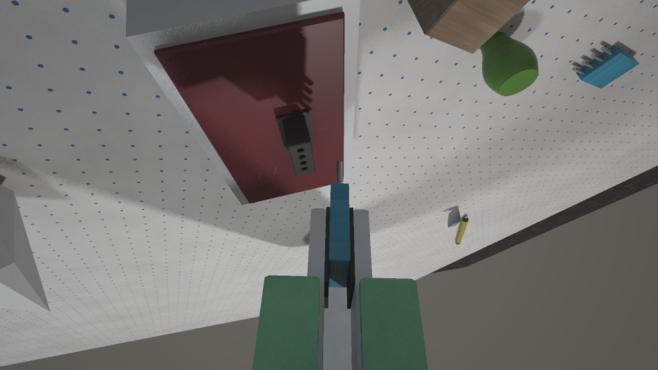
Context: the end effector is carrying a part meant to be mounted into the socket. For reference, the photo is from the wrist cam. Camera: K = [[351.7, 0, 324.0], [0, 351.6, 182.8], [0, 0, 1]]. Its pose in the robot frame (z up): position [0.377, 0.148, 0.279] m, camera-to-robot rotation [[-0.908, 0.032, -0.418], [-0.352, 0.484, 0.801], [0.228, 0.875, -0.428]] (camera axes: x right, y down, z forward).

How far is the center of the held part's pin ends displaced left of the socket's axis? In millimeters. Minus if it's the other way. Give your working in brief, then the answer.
Leading end at (339, 175), socket at (302, 160)
Gap along the axis ≈ 13.6 mm
Pushed straight in, it lands at (330, 145)
Its miss has a component of 30.5 px right
Scale that way ≈ 2.51 px/mm
Offset = 30.5 / 2.51 = 12.2 mm
Answer: -12.2
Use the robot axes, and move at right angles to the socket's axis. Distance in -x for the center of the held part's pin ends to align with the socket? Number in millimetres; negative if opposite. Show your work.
Move right ≈ -12.2 mm, along [-0.89, -0.46, 0.00]
Move away from the camera ≈ 5.7 mm, along [-0.46, 0.89, 0.00]
x: -12.2 × -0.89 + 5.7 × -0.46 = 8.2 mm
Answer: -8.2
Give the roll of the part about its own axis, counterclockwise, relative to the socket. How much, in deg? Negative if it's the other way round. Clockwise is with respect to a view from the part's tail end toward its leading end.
-3
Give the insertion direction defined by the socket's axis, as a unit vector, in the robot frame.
[0.00, 0.00, -1.00]
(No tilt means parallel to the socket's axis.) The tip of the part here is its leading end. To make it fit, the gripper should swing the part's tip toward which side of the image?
Left
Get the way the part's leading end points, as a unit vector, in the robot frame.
[-0.30, 0.08, -0.95]
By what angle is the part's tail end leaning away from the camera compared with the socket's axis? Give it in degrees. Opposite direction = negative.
-13
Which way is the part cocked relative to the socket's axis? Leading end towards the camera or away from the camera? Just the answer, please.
away
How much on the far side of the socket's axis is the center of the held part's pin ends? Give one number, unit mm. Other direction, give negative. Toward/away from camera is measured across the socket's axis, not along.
-5.7
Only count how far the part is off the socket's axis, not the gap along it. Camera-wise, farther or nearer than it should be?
Nearer
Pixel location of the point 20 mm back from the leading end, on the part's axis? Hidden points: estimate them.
(338, 221)
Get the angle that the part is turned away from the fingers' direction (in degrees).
0
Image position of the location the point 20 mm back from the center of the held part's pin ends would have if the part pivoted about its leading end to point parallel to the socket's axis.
(353, 224)
